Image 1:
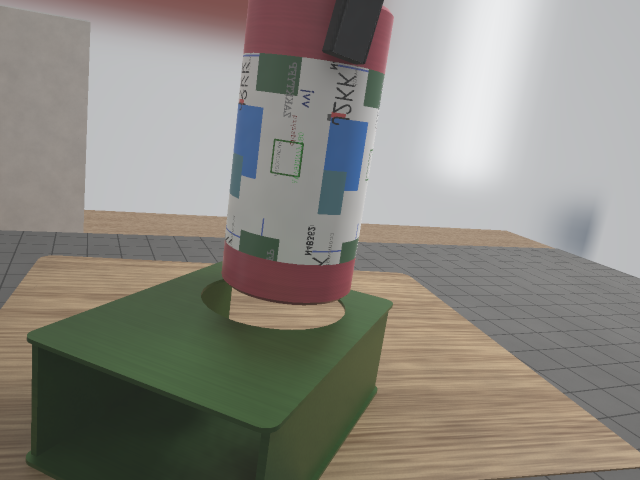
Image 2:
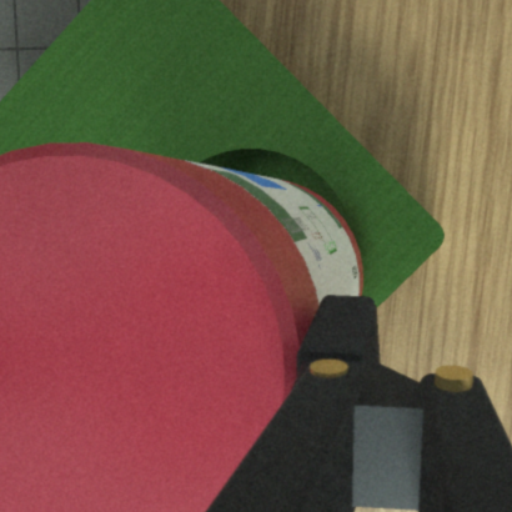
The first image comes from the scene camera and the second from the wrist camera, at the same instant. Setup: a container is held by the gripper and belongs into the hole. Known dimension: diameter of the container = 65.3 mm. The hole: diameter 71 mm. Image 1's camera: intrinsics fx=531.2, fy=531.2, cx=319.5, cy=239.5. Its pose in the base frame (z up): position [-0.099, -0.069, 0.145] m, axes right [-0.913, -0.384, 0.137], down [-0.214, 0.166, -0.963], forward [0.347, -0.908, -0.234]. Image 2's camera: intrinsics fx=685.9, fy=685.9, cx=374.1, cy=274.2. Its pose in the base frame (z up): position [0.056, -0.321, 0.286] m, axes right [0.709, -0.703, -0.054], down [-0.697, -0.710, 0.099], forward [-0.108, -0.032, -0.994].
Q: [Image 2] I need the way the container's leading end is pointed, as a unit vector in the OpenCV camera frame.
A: [0.05, -0.10, 0.99]

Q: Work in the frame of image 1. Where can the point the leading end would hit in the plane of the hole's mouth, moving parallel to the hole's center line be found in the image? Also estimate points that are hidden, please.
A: [284, 294]

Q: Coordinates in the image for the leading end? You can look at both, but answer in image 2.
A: [266, 276]

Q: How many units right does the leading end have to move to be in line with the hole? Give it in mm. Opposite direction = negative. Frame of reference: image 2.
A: -6.5

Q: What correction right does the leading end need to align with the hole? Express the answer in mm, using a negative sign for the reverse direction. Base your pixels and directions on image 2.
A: -6.5

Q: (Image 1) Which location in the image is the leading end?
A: [286, 282]

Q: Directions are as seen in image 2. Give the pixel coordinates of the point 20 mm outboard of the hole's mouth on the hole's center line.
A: [237, 256]

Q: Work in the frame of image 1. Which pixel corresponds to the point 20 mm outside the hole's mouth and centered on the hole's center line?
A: [279, 260]

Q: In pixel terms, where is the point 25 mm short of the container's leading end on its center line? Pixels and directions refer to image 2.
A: [249, 285]

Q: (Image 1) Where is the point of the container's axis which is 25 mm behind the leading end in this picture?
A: [292, 234]

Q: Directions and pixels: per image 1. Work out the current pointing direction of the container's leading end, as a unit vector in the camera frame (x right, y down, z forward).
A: [-0.14, 0.96, 0.23]

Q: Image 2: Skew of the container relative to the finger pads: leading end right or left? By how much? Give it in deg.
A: 0 degrees

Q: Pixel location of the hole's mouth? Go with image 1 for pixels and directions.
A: [274, 299]

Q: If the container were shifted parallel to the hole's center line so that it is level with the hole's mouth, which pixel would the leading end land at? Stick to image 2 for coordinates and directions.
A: [270, 274]

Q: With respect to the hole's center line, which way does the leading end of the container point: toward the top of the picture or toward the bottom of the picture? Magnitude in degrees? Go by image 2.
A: 0 degrees

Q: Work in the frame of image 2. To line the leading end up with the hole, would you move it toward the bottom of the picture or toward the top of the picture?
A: up

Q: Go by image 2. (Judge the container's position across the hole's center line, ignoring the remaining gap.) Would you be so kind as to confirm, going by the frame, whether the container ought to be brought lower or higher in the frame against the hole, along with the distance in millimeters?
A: Higher, 7.7 mm

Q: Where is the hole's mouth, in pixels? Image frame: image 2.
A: [251, 252]

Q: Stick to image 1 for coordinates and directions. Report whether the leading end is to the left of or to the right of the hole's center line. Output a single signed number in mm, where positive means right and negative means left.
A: 4.9

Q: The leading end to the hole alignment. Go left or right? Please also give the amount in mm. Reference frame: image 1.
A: 4.9 mm left
